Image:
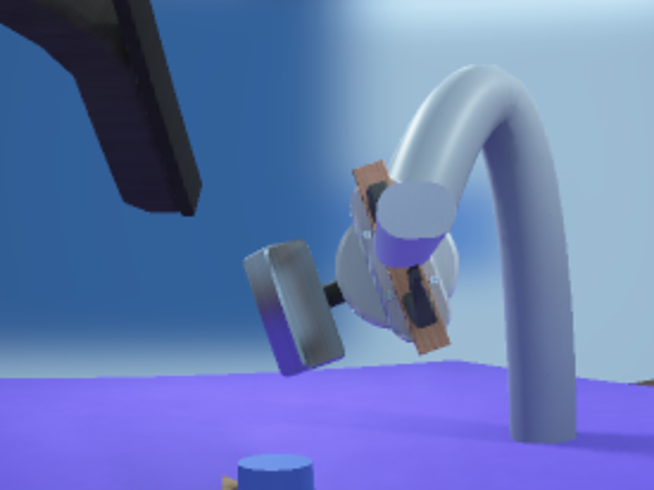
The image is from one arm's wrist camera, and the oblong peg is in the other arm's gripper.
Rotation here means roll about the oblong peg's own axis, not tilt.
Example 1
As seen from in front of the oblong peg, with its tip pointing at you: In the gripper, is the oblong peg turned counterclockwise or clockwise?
Clockwise
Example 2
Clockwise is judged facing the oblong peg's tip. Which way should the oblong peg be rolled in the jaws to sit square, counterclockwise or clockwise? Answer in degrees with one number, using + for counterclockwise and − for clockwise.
18
